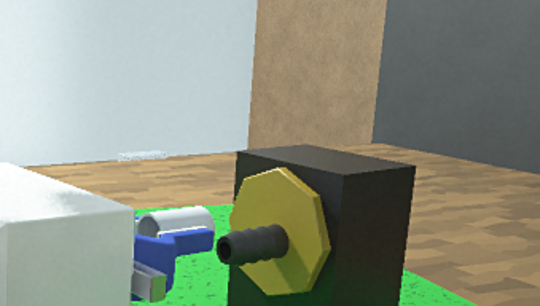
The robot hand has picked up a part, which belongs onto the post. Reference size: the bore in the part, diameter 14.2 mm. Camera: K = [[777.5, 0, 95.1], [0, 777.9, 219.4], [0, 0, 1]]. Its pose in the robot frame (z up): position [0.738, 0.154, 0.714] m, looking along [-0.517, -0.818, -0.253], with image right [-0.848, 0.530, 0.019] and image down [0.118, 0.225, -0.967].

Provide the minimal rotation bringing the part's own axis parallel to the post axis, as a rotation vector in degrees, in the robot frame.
[0, 1, -1]
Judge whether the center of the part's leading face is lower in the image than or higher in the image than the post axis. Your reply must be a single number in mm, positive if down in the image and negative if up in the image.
-10.3
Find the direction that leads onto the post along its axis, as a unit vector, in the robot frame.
[-1.00, 0.00, 0.00]
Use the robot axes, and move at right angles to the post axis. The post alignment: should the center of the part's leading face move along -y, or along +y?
+y
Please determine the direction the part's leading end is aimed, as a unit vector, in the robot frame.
[-1.00, -0.03, -0.02]
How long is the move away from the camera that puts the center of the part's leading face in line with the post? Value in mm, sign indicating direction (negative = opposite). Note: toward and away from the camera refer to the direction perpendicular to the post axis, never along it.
-10.1
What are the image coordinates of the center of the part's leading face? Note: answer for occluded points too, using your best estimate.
[201, 227]
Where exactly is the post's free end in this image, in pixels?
[225, 250]
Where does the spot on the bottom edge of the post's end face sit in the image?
[227, 264]
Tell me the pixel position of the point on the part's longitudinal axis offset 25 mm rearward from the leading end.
[150, 234]
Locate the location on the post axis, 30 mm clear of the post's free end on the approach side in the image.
[161, 262]
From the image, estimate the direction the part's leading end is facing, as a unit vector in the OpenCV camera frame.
[0.83, -0.10, 0.54]
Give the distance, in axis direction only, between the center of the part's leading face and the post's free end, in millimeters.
1.2 mm
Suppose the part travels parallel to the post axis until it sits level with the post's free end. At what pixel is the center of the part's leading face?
[203, 226]
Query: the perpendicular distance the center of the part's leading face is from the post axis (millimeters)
14.4 mm
